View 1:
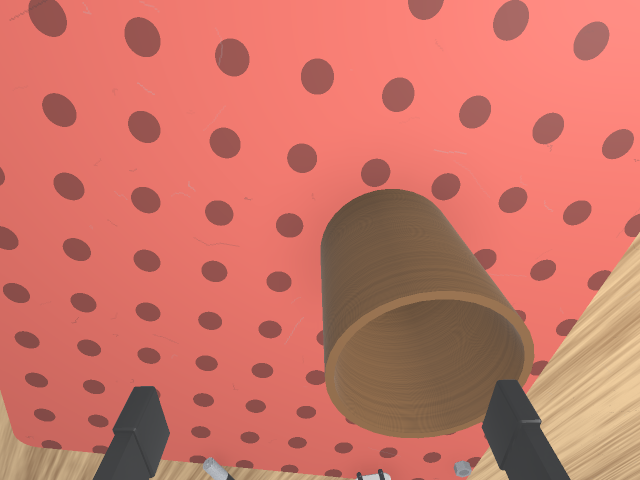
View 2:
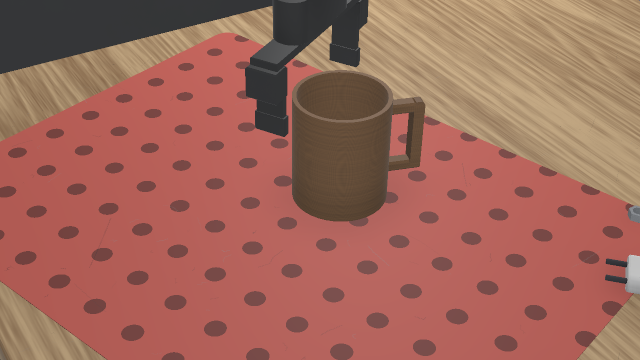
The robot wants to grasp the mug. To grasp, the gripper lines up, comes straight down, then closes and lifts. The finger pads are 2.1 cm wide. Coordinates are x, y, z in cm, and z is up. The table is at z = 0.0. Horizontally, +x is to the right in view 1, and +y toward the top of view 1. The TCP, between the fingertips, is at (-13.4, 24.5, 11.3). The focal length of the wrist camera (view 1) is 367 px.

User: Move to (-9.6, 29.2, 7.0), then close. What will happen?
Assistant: The fingers miss it, and close on air.
